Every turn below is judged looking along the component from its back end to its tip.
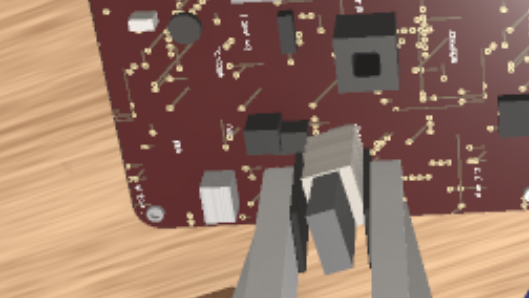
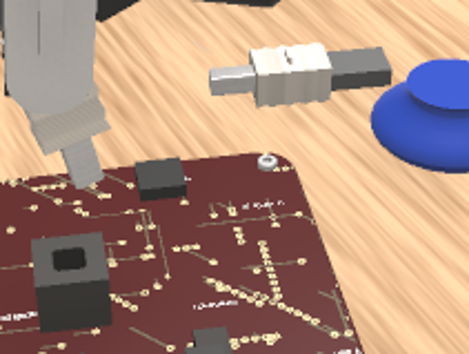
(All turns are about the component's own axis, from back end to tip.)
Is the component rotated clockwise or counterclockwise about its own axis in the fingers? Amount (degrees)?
Counterclockwise, 12°
